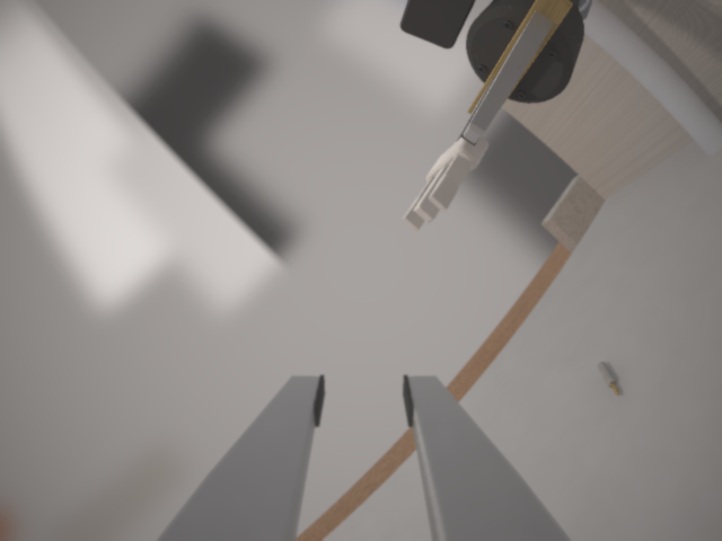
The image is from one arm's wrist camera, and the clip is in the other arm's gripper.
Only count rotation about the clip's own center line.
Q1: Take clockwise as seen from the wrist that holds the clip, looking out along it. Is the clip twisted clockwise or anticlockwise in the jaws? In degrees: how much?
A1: Anticlockwise, 11.7°

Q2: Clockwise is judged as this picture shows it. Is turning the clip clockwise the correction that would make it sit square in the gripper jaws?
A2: No
